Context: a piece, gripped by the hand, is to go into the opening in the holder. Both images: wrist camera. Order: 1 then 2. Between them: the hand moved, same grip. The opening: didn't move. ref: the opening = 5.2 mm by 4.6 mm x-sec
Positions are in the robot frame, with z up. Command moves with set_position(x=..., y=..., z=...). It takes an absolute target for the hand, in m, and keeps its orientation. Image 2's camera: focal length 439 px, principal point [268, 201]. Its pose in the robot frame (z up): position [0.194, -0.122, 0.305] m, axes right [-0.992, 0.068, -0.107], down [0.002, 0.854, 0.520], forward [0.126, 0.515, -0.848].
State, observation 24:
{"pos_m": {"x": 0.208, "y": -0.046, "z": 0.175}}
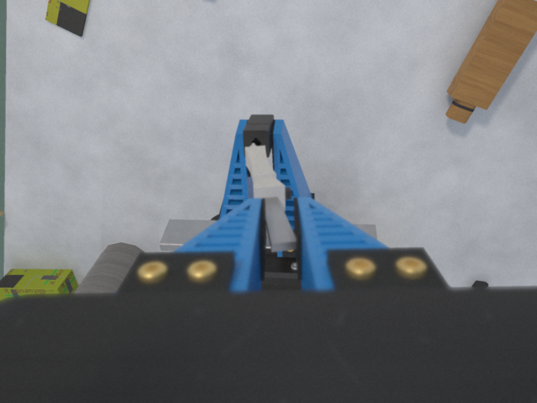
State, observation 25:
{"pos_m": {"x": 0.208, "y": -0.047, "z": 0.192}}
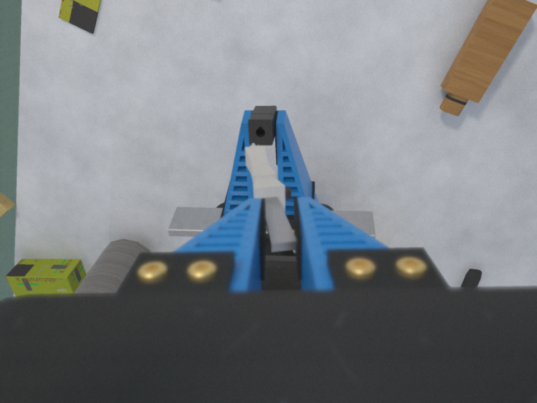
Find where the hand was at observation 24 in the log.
{"x": 0.208, "y": -0.046, "z": 0.175}

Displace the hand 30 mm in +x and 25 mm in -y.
set_position(x=0.238, y=-0.072, z=0.192)
